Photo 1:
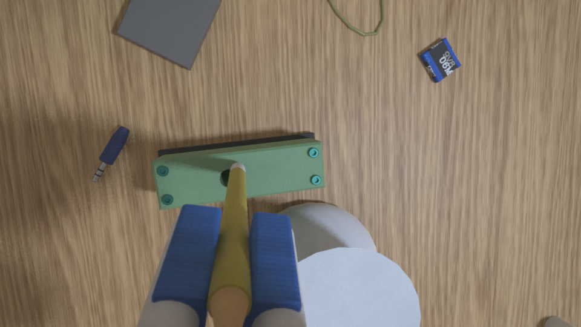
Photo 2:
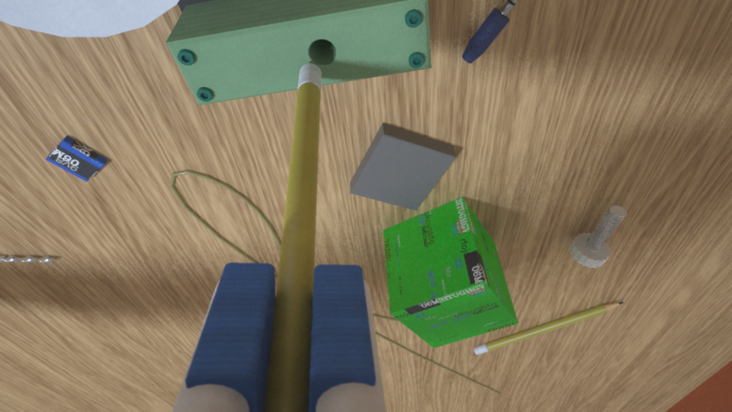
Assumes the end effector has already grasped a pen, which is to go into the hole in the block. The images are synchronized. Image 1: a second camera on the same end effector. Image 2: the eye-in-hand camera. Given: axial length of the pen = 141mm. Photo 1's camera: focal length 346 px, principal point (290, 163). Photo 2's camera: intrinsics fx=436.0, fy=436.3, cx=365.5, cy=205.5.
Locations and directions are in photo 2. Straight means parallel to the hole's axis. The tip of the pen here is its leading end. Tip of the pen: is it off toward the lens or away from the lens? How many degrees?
Away from the lens, 2°
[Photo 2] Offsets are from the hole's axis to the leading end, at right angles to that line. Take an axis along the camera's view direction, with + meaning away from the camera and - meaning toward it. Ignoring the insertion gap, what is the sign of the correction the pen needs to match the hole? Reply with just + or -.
-
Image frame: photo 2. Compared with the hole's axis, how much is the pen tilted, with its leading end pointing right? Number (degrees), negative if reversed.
0
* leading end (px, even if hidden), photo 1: (237, 169)
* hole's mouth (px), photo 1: (228, 178)
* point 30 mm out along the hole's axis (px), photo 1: (227, 190)
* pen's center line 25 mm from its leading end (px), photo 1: (237, 179)
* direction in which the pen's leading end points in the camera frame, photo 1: [-0.14, -0.17, 0.98]
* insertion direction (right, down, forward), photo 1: [-0.15, -0.14, 0.98]
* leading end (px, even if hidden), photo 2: (310, 72)
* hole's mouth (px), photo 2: (322, 52)
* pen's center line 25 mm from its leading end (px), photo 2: (307, 111)
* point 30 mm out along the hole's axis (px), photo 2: (319, 101)
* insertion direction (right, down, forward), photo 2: [-0.04, -0.74, 0.67]
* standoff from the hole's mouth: 3 mm
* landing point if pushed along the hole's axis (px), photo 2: (311, 67)
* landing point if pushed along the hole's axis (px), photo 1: (237, 168)
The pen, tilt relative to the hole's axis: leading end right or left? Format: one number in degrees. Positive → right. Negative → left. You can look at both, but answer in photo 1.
1
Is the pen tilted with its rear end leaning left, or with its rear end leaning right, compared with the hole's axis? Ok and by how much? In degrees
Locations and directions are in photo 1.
1 degree left
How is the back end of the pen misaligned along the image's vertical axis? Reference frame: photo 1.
Tilted down
